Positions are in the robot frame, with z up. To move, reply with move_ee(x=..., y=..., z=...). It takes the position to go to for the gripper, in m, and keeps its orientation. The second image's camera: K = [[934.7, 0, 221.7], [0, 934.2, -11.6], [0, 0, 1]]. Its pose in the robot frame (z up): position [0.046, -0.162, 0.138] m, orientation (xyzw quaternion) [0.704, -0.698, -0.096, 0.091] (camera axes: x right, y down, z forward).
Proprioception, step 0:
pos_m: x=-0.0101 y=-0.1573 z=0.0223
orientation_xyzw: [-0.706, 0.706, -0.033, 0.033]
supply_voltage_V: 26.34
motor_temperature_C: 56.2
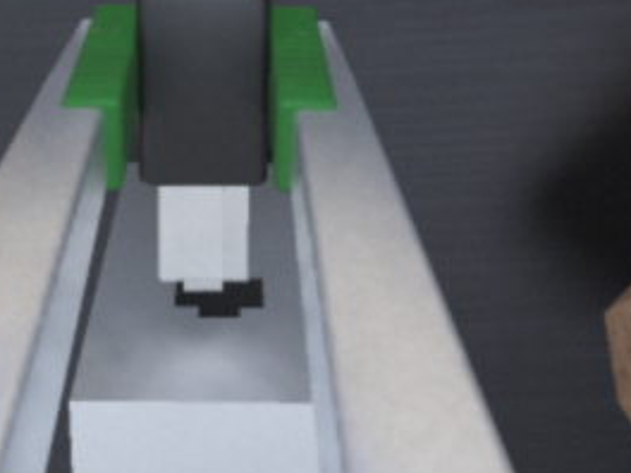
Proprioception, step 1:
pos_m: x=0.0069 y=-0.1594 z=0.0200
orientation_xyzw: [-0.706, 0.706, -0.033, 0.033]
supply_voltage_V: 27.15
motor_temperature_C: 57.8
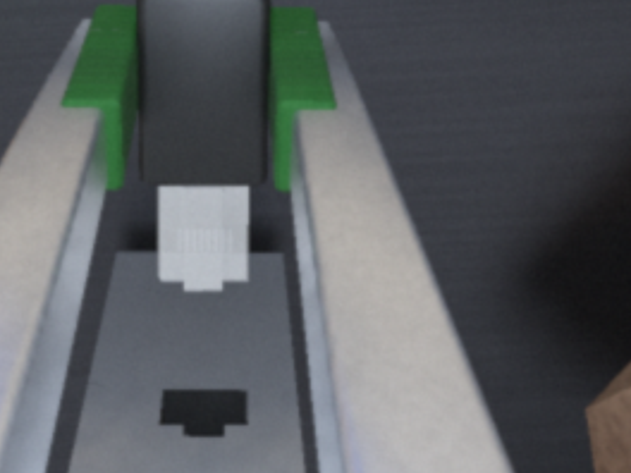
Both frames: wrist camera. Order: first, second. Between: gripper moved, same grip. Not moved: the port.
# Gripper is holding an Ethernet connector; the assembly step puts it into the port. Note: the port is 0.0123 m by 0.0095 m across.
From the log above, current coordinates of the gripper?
x=0.0069 y=-0.1594 z=0.0200
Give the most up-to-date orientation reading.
[-0.706, 0.706, -0.033, 0.033]
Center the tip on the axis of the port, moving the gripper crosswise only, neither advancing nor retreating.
move_ee(x=0.0069, y=-0.1595, z=0.0203)
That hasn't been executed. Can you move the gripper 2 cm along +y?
move_ee(x=0.0069, y=-0.1394, z=0.0200)
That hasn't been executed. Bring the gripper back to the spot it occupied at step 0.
move_ee(x=-0.0101, y=-0.1573, z=0.0223)
